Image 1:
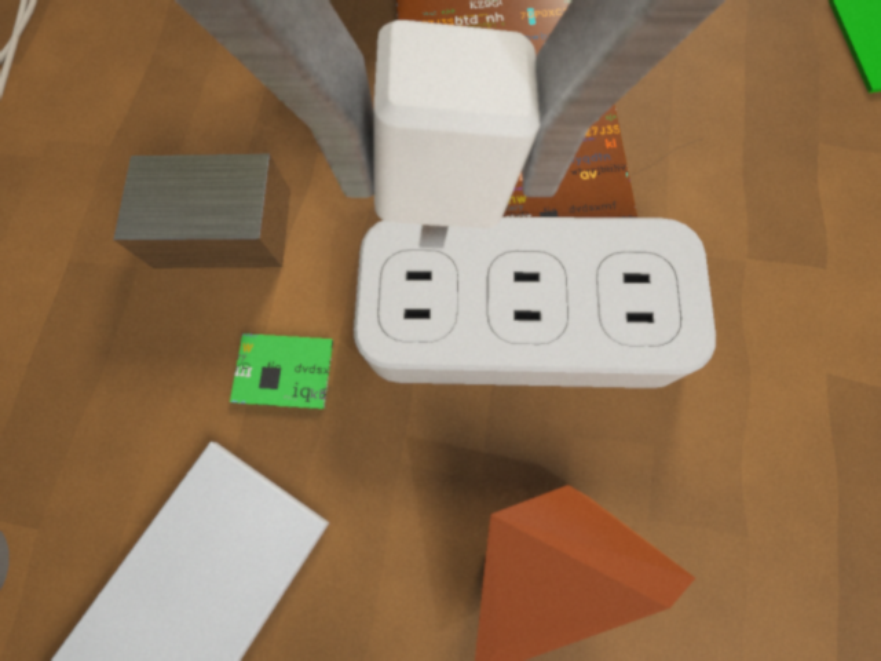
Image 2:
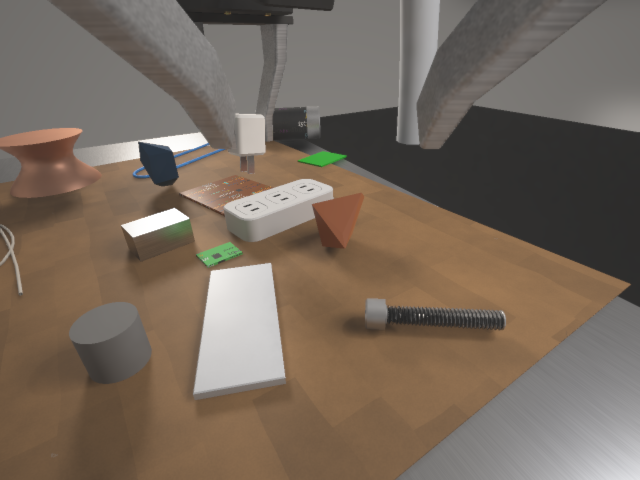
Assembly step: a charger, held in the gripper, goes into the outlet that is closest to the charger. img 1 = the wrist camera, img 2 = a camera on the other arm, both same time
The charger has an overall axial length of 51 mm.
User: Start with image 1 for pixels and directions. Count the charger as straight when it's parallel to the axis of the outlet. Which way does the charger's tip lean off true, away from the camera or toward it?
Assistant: Toward
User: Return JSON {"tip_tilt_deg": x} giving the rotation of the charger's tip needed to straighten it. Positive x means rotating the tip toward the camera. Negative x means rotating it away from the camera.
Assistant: {"tip_tilt_deg": -2}
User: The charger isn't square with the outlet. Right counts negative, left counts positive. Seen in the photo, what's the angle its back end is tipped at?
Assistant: -9°
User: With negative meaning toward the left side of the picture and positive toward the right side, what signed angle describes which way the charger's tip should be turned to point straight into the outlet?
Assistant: +9°
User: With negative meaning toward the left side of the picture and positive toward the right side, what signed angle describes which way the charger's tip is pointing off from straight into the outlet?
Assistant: -9°
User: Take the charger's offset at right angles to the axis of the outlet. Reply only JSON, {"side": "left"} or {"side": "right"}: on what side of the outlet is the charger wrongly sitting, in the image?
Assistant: {"side": "right"}
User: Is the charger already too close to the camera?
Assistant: No
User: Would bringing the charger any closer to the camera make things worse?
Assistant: No
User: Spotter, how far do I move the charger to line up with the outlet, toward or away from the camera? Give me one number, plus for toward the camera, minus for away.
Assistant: +6.7 mm
